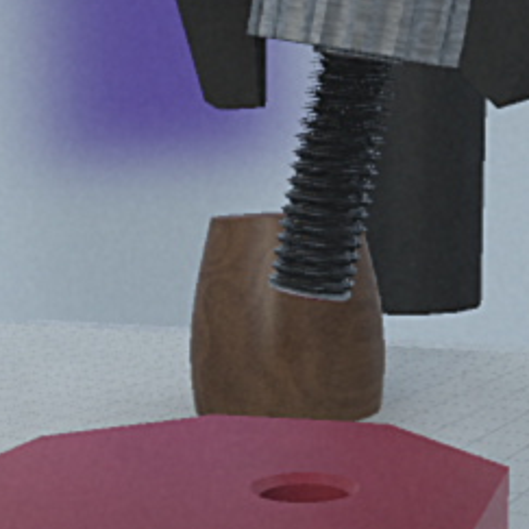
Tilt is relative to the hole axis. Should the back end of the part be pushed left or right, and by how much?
Left, 12.1°
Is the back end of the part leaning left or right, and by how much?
Right, 12.1°
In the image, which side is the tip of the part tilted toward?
Left
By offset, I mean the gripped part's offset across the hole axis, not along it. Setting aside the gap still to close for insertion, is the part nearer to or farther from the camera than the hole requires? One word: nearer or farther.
farther
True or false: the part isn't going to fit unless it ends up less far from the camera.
True
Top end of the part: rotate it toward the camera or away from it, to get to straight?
Away
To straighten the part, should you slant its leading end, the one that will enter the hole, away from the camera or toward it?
toward
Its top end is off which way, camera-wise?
Toward the camera.
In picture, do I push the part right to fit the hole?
No
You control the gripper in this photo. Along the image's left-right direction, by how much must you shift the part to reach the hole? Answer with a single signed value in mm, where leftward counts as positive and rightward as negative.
+0.9 mm
